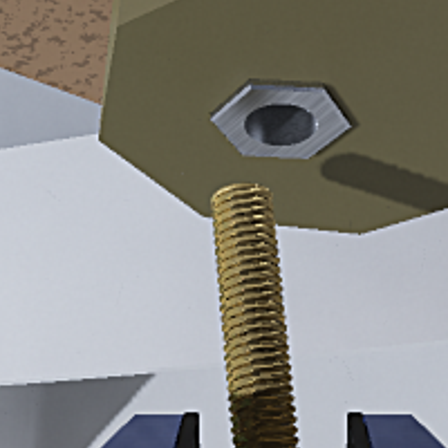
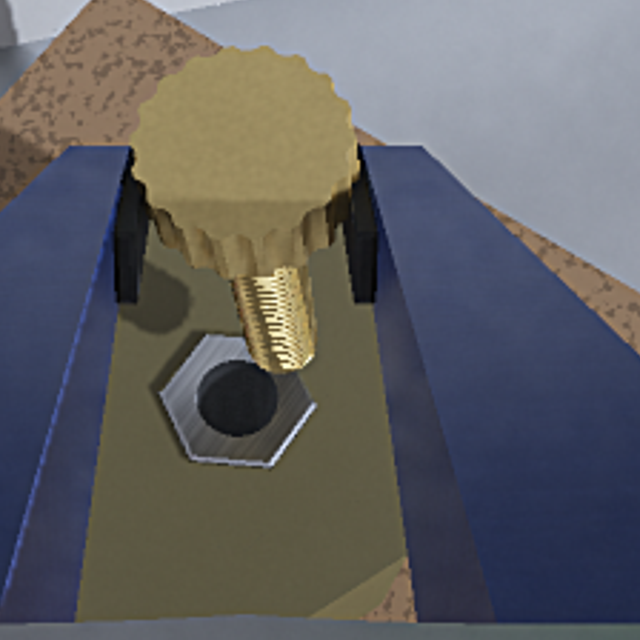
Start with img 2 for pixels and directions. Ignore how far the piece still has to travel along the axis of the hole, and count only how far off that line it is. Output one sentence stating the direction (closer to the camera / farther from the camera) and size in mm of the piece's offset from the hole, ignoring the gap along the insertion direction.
The piece is 4 mm farther from the camera.

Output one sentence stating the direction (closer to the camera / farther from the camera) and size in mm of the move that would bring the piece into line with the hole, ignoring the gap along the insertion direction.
Move it 4 mm closer to the camera.

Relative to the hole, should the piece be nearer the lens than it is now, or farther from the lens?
Nearer

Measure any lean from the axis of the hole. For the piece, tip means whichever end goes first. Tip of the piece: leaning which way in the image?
Right

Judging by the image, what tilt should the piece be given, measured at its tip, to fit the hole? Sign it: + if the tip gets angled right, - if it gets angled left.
-5.7°

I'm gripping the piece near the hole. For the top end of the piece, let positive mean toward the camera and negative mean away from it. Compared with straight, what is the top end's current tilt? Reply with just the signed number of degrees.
-2.6

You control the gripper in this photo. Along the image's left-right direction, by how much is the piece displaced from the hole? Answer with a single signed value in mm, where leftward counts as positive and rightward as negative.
-5 mm

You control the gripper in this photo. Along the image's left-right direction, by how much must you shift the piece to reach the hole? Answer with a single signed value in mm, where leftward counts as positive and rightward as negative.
+5 mm

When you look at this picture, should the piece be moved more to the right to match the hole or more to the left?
left
